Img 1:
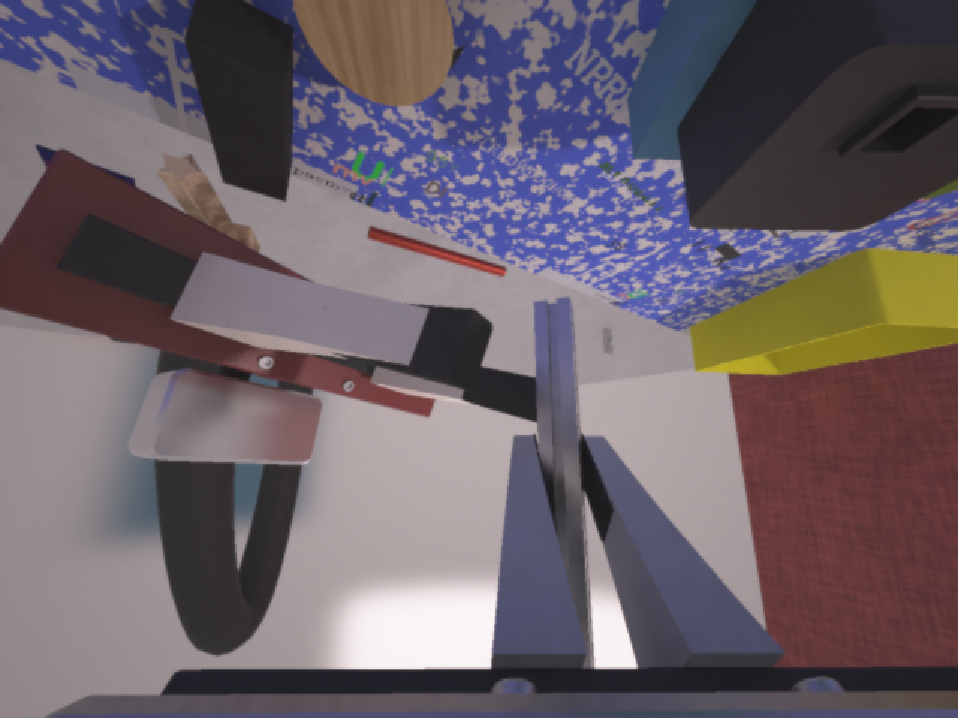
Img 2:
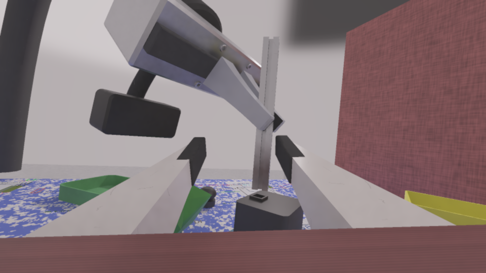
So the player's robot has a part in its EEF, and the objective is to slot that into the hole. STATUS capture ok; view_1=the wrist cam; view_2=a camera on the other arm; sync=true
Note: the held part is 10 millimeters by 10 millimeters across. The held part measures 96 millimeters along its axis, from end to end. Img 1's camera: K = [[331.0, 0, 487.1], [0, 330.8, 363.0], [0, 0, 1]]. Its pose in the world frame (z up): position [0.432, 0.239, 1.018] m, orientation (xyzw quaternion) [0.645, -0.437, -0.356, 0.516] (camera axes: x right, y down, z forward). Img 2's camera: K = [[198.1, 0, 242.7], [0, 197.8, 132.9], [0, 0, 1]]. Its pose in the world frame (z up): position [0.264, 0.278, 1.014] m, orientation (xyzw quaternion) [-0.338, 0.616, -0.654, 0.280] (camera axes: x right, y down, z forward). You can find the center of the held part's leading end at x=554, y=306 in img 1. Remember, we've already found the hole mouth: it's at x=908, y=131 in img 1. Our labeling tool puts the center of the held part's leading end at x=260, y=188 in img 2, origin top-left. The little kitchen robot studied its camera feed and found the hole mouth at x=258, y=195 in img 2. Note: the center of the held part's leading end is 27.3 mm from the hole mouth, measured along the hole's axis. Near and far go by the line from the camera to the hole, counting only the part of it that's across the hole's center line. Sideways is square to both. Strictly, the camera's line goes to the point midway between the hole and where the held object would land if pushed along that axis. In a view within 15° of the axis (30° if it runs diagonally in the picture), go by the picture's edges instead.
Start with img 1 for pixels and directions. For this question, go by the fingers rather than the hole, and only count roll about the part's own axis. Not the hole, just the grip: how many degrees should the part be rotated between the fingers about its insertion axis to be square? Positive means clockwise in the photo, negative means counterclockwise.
21.2°
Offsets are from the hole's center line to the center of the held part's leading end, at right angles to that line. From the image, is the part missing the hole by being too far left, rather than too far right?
Yes
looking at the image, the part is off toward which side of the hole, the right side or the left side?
the left side
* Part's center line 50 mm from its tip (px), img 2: x=266, y=110
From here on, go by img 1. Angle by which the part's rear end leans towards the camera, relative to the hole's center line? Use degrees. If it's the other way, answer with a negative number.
1.0
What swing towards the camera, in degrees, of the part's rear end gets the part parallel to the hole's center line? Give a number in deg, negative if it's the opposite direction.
-1.0
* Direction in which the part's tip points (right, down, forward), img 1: [0.01, -0.97, 0.24]
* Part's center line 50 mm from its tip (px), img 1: x=562, y=487
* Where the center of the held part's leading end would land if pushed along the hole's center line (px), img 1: x=551, y=223
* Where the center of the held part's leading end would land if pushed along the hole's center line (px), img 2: x=256, y=231
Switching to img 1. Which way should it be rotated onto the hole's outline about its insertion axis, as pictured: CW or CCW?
CW
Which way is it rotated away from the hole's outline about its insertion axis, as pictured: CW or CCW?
CCW
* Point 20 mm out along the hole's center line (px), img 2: x=260, y=176
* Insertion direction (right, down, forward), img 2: [-0.10, 1.00, -0.01]
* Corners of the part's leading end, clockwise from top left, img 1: x=533, y=301, x=569, y=296, x=573, y=310, x=540, y=314
